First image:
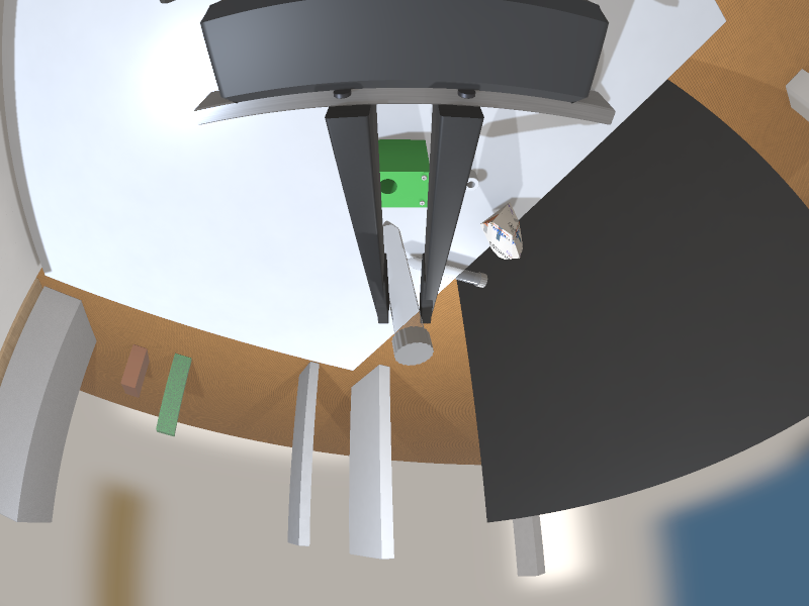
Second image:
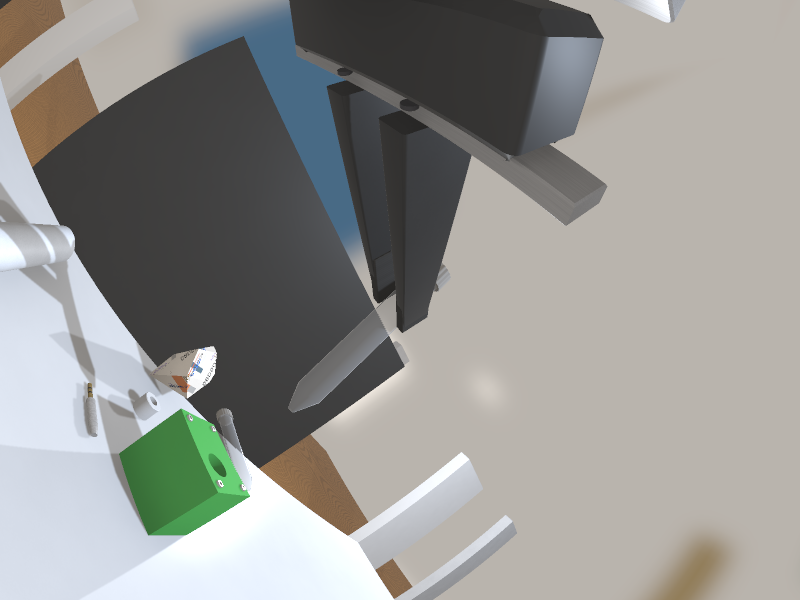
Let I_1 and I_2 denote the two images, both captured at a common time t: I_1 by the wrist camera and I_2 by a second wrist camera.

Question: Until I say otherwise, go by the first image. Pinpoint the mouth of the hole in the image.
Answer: (387, 186)

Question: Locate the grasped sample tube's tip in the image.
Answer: (386, 223)

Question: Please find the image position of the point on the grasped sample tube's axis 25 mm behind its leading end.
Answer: (391, 243)

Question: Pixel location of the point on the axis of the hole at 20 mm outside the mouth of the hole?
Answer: (387, 200)

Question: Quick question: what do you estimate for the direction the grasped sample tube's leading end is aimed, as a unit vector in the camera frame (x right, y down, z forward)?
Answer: [-0.15, -0.72, 0.68]

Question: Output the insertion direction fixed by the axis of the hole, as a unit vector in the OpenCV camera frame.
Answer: [-0.03, -0.81, 0.59]

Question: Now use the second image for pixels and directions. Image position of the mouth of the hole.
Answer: (217, 465)

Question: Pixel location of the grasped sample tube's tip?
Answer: (290, 410)

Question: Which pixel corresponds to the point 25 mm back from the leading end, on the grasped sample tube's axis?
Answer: (323, 378)

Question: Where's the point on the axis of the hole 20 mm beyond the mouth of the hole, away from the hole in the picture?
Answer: (243, 448)

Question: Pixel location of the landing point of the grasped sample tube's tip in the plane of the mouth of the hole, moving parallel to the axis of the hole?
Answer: (210, 464)

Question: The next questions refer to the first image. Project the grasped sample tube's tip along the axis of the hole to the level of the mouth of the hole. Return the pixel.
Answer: (386, 178)

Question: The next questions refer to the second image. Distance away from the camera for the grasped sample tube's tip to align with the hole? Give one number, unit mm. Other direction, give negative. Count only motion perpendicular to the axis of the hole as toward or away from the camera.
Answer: +7.9

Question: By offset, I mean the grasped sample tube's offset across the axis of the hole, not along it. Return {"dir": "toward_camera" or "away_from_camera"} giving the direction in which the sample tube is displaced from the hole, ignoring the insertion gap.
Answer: {"dir": "toward_camera"}

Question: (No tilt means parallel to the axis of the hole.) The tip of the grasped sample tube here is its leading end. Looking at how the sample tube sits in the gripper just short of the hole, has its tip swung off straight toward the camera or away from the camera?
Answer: Its tip has swung 4° away from the camera.

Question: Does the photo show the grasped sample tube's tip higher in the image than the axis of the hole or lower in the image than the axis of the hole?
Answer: Higher

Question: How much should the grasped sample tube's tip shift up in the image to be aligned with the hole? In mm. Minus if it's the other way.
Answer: -2.6

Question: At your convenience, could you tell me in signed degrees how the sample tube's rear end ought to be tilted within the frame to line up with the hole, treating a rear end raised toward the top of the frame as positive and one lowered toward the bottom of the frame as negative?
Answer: -9°

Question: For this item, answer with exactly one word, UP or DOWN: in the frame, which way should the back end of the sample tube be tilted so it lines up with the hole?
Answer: DOWN

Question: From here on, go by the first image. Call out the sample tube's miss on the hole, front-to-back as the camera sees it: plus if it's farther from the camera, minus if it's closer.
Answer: -8.3 mm

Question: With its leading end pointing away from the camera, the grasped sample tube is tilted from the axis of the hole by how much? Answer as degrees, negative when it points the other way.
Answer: +7

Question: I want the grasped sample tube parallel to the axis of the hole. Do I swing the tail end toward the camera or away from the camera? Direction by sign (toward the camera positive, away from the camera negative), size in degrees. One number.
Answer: -7
